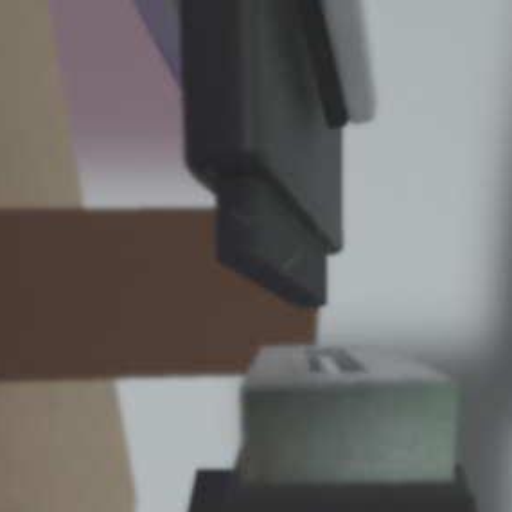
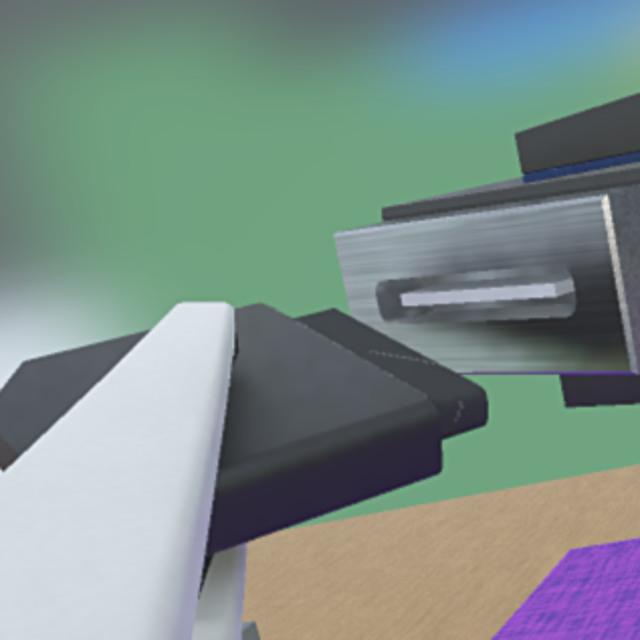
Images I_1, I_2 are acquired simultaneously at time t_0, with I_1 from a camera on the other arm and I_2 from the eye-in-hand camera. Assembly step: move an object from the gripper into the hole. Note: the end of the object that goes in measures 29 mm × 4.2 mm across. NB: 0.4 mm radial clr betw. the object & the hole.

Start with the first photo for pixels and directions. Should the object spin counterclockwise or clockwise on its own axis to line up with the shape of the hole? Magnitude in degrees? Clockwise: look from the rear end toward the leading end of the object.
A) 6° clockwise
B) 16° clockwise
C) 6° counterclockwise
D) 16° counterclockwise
D
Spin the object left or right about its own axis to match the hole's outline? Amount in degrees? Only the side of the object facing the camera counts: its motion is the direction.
16° right
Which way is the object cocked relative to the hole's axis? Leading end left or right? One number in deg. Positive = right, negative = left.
0
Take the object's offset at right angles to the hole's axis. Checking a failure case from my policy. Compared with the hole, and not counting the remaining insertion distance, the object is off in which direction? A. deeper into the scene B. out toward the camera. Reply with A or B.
A
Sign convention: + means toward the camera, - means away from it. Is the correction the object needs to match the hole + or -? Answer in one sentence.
The correction is +.
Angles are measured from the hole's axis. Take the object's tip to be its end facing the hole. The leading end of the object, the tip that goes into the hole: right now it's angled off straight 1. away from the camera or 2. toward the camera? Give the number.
2
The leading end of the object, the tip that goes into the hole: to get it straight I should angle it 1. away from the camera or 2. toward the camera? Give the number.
1
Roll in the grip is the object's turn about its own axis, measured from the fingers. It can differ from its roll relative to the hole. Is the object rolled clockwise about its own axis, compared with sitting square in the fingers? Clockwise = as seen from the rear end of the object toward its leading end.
No
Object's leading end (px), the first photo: (282, 288)
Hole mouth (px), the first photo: (329, 357)
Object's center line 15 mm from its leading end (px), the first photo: (279, 139)
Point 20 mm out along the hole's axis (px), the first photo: (330, 146)
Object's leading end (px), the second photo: (405, 362)
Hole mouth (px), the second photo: (467, 297)
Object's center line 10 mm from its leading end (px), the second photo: (315, 388)
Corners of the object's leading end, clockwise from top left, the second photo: (331, 304), (489, 387), (490, 429), (334, 340)
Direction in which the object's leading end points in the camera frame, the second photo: [0.81, -0.26, 0.53]
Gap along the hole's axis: 7.1 mm
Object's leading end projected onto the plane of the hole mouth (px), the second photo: (457, 345)
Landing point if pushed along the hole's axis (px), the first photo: (283, 356)
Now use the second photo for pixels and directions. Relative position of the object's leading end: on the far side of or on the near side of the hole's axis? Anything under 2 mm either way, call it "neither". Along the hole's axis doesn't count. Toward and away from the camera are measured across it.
Far side
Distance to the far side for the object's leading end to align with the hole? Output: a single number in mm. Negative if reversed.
-3.7
